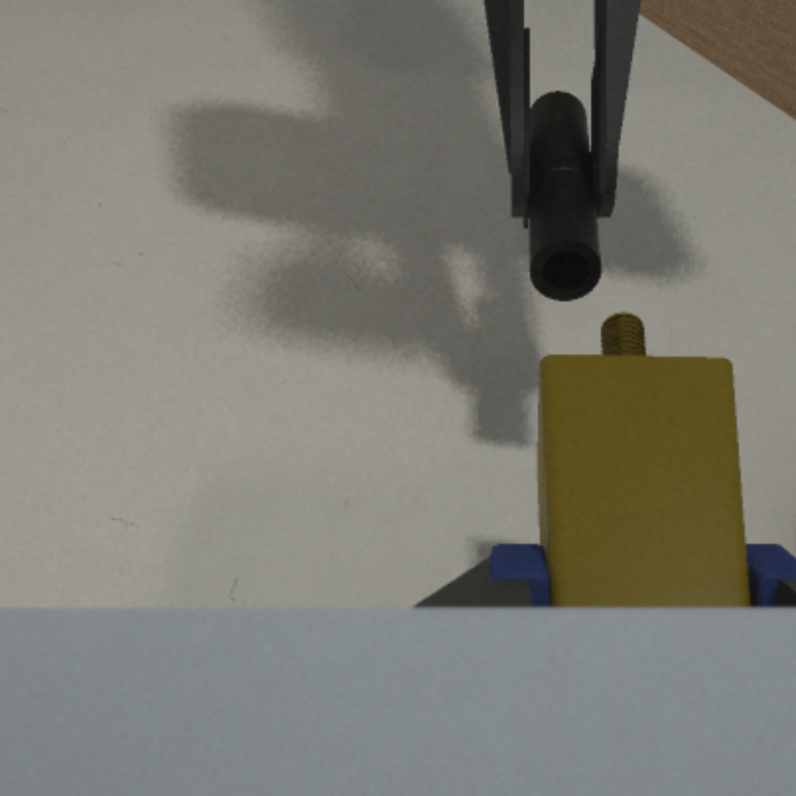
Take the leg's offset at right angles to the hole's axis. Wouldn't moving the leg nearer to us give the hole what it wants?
Yes

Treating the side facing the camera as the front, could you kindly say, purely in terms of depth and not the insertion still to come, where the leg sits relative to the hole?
Behind it

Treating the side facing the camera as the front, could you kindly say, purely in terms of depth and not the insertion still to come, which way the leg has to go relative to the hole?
Toward the front

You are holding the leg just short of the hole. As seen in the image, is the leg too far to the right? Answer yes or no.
Yes

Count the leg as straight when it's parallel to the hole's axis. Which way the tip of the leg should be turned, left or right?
It should be turned to the left.

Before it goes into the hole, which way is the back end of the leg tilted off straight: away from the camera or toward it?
The back end is tilted 4° away from the camera.

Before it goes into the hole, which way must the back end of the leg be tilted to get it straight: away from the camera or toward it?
The back end must be tilted 4° toward the camera.

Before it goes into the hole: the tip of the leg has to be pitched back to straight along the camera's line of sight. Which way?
Away from the lens
